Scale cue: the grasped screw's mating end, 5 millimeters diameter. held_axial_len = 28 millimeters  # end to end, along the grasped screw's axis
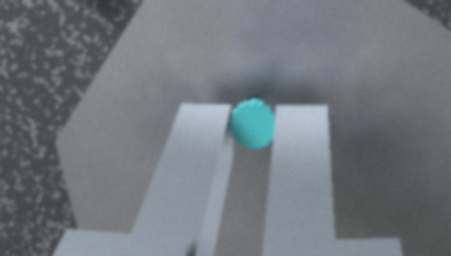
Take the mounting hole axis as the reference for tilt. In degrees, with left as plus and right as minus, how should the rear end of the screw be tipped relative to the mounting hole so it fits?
+3°
